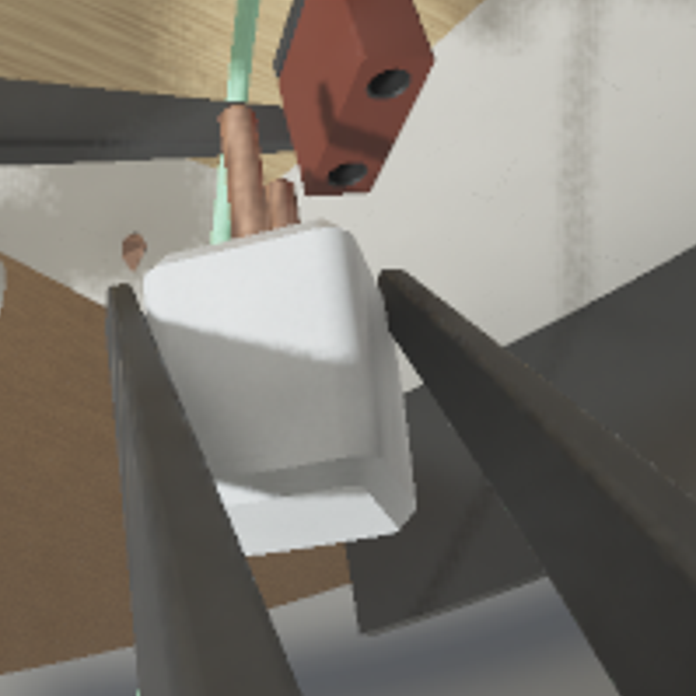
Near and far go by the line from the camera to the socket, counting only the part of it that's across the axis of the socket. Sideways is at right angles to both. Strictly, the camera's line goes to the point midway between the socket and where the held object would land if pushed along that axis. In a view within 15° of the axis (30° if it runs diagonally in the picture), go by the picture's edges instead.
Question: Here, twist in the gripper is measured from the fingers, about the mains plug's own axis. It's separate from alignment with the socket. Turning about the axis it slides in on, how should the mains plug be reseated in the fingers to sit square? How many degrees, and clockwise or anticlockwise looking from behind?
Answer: 30 degrees clockwise
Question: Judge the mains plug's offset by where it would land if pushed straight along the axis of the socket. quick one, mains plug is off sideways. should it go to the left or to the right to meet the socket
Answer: to the right
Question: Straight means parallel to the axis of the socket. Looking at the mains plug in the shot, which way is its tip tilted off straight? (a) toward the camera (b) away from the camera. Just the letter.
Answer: a
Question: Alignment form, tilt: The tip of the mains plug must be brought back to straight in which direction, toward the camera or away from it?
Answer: The tip must be brought back 2° away from the camera.
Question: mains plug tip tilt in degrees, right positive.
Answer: 5
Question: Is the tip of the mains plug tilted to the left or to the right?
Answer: The tip is tilted to the right.
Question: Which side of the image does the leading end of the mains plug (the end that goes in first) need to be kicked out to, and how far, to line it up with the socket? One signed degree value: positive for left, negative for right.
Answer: 5°
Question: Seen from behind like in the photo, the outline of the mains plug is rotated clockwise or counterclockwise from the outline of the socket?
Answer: counterclockwise
